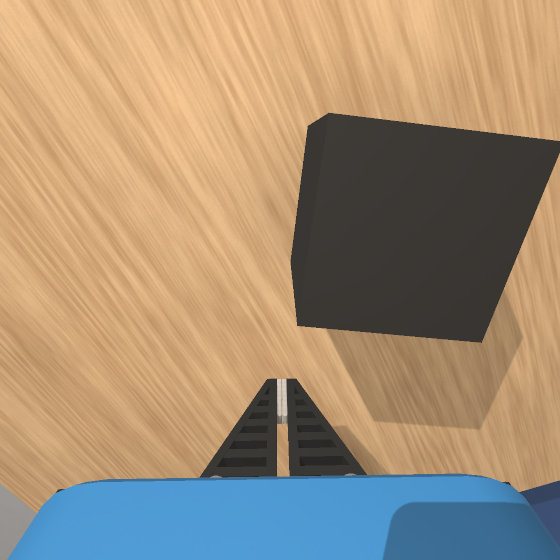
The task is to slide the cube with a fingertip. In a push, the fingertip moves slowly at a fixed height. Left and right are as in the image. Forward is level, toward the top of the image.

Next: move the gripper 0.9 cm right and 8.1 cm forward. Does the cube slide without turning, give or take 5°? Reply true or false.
false
